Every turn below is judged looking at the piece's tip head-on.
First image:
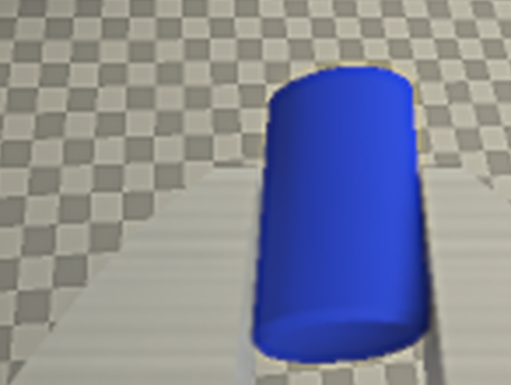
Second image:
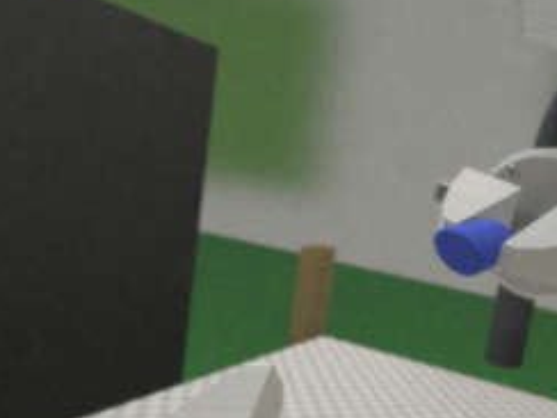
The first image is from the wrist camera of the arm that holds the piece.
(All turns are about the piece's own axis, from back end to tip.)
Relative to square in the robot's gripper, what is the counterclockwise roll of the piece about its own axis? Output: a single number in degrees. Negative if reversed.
-17.7
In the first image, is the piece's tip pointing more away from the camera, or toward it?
away
